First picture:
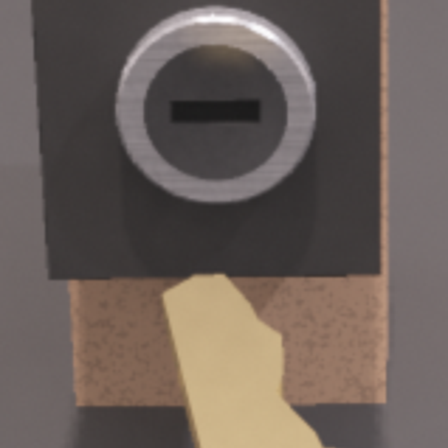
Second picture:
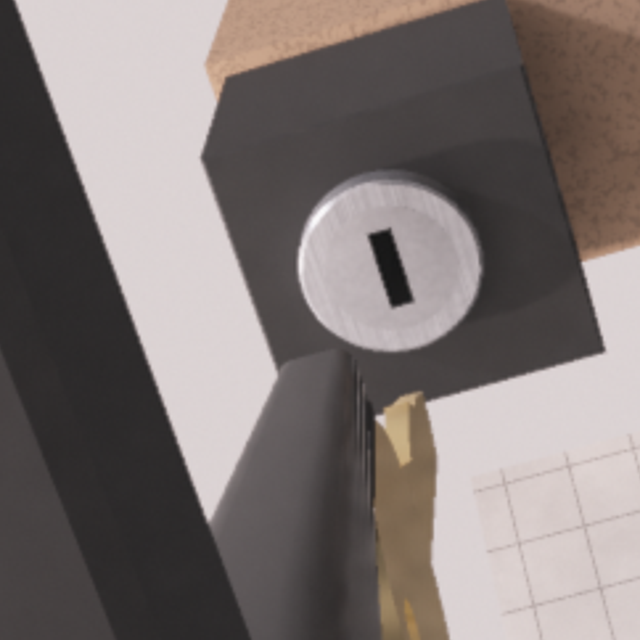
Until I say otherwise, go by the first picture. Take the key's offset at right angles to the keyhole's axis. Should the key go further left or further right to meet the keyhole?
left
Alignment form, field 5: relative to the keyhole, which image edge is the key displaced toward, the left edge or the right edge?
Right edge
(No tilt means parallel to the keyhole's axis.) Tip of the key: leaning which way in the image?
Left
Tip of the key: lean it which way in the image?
Right
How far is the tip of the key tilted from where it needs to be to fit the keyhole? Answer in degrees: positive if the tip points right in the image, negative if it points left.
-9.2°
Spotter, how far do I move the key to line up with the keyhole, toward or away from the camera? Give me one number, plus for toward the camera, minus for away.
+2.3 mm
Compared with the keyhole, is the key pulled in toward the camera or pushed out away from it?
Pushed out
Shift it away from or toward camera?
Toward
